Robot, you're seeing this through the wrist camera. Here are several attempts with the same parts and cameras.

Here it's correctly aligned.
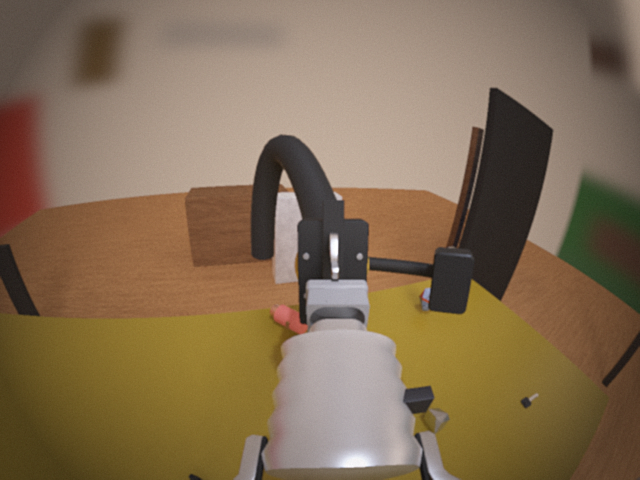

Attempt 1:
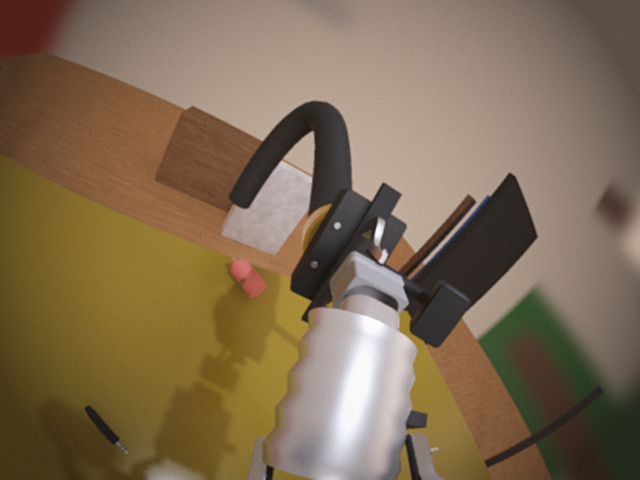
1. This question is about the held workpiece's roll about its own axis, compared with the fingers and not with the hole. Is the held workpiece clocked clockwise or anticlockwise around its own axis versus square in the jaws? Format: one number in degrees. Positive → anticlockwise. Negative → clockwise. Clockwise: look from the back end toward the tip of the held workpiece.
-29
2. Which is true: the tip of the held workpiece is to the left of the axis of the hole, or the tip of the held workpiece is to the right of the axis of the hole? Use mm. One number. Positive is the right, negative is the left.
-0.8
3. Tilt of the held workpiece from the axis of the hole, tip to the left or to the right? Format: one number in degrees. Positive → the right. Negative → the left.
17
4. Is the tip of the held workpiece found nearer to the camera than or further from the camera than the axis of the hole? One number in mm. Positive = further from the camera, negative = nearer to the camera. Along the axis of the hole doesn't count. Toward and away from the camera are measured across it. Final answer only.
-4.1
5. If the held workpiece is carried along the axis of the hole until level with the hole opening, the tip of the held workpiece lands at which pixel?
(368, 299)
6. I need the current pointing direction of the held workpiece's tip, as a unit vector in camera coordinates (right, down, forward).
[0.26, -0.64, 0.72]
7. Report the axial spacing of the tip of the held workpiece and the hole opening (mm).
8.9 mm

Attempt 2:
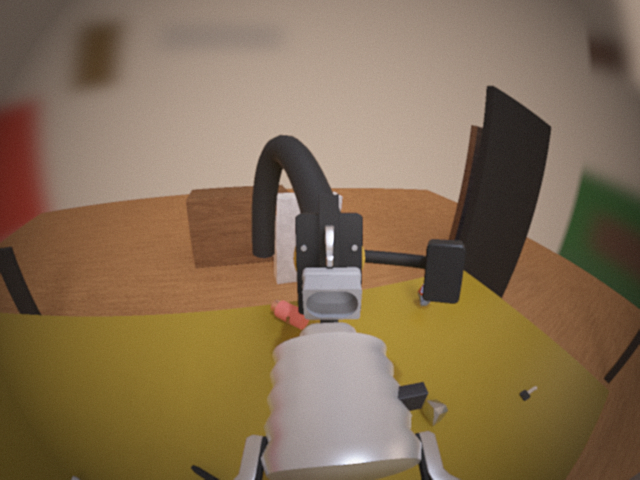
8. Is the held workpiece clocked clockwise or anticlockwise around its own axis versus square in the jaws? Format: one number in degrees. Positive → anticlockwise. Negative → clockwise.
0
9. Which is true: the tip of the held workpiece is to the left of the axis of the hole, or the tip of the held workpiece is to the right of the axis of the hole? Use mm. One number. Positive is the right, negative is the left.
-2.6
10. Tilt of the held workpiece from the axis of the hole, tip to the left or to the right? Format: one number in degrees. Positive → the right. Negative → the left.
-5
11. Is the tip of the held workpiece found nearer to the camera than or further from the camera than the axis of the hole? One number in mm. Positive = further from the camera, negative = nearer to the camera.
5.0
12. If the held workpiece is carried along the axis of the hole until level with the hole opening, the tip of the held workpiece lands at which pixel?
(328, 311)
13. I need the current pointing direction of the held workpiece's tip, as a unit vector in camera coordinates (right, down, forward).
[-0.06, -0.34, 0.94]
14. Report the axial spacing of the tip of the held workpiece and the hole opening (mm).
21.4 mm

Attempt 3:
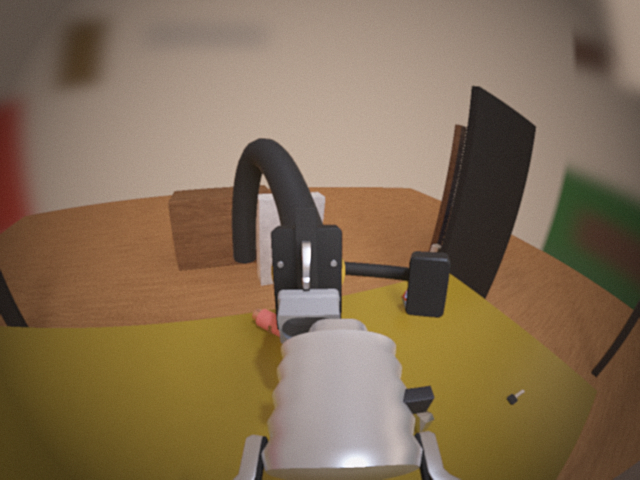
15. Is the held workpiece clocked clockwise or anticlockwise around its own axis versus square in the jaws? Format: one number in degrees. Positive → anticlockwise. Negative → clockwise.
0
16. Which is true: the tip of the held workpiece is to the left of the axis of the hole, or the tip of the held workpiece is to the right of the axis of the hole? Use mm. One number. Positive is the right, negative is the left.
16.0
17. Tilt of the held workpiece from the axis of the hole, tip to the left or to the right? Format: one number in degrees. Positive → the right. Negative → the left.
4
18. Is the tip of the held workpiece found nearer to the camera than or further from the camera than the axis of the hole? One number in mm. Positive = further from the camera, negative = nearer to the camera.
-5.0
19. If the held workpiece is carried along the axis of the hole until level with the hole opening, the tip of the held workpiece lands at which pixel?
(336, 321)
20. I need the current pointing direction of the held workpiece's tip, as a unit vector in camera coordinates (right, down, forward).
[0.02, -0.39, 0.92]
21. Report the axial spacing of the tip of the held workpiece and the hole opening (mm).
7.9 mm

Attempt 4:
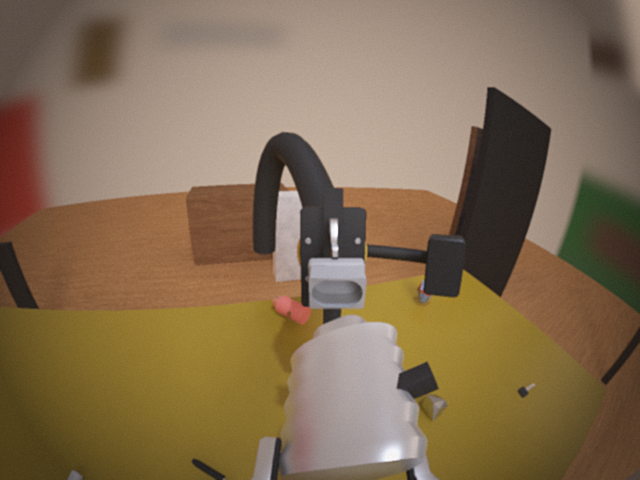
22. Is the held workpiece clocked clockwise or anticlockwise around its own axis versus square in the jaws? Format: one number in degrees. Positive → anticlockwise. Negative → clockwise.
30
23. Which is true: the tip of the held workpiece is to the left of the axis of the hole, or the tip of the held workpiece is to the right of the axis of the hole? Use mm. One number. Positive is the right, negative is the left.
0.6
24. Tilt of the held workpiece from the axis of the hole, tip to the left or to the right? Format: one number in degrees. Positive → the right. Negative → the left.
0
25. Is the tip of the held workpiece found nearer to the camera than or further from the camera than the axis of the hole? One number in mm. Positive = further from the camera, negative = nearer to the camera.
5.4
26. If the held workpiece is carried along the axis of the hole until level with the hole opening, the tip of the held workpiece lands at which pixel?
(338, 300)
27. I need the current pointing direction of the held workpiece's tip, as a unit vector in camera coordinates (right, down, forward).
[0.02, -0.39, 0.92]
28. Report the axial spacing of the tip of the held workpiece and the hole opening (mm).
27.8 mm

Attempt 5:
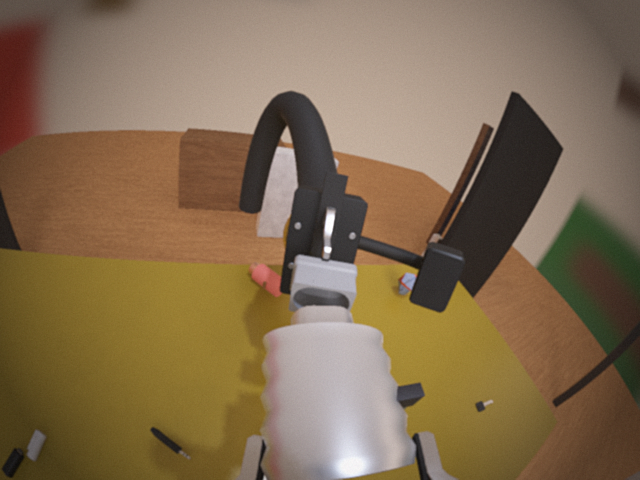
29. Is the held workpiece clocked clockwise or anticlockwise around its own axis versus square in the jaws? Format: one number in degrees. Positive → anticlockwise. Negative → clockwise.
-10
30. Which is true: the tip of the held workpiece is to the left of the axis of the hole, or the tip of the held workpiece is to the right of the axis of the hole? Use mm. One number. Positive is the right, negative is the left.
0.7
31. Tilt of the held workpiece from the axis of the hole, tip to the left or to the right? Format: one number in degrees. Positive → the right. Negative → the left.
-9
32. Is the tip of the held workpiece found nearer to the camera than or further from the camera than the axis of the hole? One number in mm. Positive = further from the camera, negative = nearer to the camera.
-3.3
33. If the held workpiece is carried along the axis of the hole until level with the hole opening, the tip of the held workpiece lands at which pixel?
(322, 298)
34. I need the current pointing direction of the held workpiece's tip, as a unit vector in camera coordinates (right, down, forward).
[-0.10, -0.56, 0.82]
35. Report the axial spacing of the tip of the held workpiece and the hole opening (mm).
13.9 mm

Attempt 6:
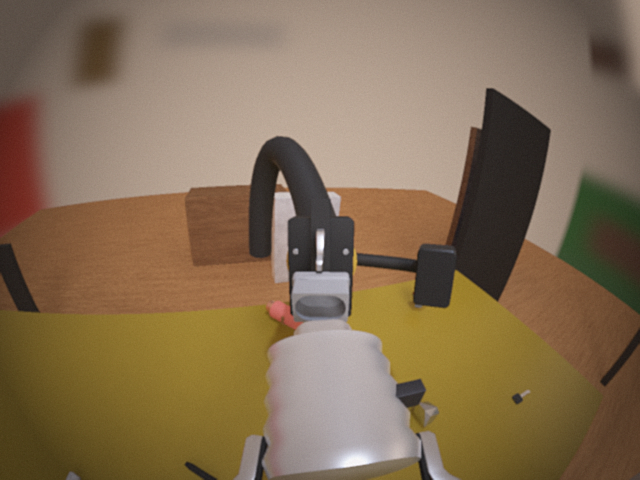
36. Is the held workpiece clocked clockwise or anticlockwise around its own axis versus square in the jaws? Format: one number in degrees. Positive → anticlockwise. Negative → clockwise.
0
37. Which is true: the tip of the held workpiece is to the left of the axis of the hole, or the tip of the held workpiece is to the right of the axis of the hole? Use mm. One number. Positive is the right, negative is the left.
1.7
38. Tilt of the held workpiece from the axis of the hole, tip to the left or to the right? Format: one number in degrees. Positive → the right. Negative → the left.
-7
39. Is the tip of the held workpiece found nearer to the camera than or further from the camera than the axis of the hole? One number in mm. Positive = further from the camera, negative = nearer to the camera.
-2.2
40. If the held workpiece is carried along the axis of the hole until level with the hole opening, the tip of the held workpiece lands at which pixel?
(323, 306)
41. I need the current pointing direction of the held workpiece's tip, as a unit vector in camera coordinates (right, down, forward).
[-0.10, -0.38, 0.92]
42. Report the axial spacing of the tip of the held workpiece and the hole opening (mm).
23.6 mm

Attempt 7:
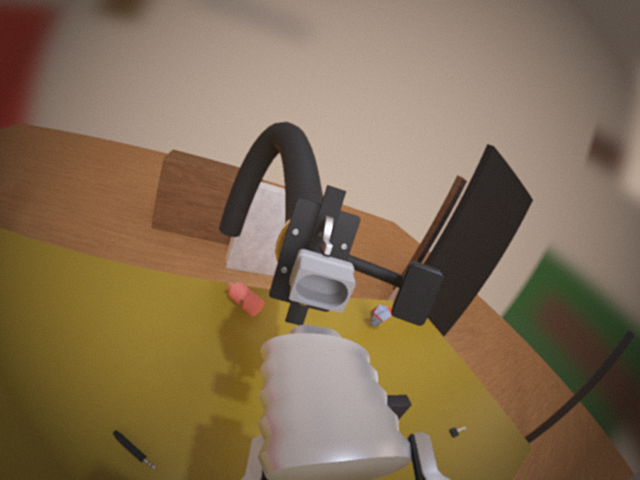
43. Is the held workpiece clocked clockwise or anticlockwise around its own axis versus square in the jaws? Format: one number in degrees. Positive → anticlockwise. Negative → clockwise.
-19
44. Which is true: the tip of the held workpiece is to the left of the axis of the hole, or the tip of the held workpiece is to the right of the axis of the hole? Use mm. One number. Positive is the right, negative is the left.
-5.6
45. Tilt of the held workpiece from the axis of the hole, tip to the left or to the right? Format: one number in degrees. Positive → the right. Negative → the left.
-7
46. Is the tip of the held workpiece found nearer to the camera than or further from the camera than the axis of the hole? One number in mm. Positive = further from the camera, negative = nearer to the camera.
16.2
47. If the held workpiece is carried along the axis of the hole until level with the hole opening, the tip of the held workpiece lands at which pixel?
(313, 313)
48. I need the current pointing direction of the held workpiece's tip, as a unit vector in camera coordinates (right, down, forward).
[-0.15, -0.30, 0.94]
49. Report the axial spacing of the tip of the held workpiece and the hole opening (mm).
23.7 mm
